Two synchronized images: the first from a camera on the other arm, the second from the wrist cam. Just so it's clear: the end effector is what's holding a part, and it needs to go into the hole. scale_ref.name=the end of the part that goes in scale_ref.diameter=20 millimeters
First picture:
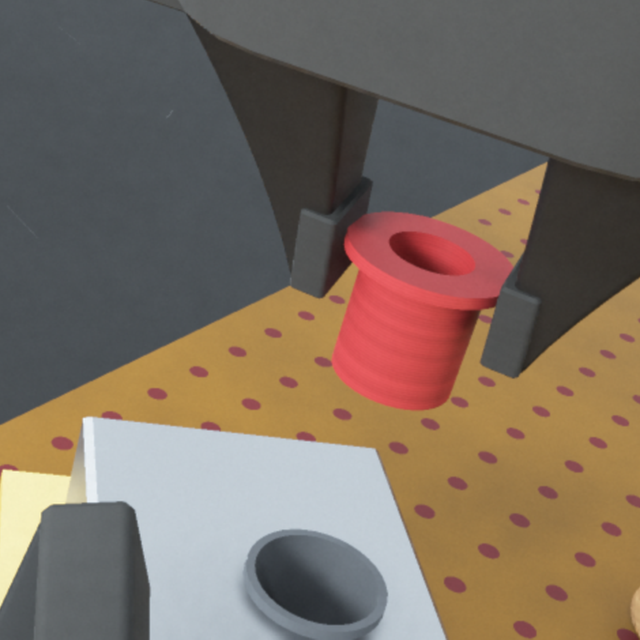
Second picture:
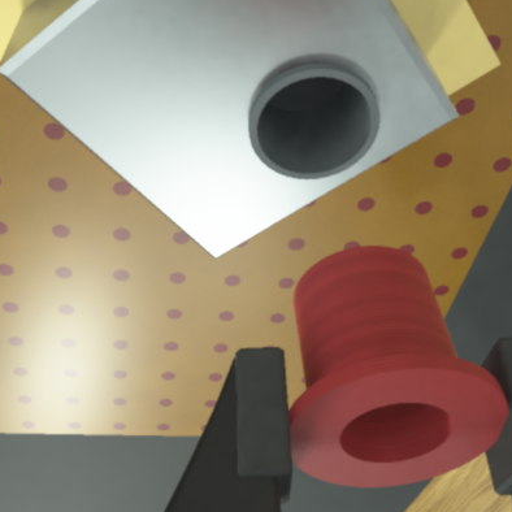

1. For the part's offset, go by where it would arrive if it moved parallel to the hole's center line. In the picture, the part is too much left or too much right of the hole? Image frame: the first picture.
Too much right
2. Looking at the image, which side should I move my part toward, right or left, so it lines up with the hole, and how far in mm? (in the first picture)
Left, 0.8 mm
